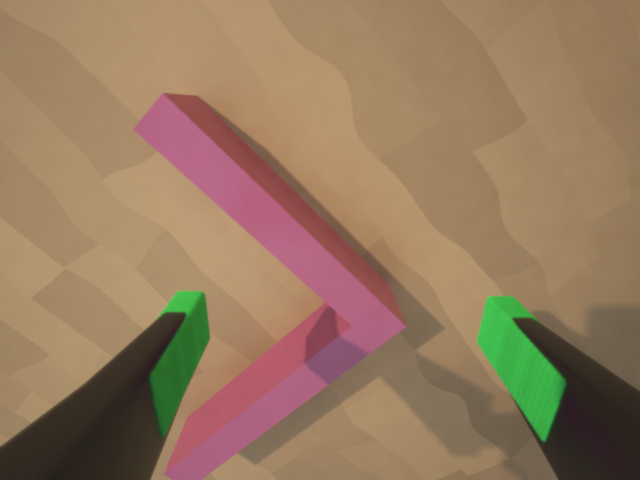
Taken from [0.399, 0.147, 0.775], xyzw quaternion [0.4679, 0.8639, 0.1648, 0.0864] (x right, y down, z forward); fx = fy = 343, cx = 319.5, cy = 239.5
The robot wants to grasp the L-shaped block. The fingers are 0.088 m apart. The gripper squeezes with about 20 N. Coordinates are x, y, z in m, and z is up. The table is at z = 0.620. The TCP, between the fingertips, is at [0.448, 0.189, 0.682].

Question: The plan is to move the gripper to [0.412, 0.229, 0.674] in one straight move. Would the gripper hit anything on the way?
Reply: No
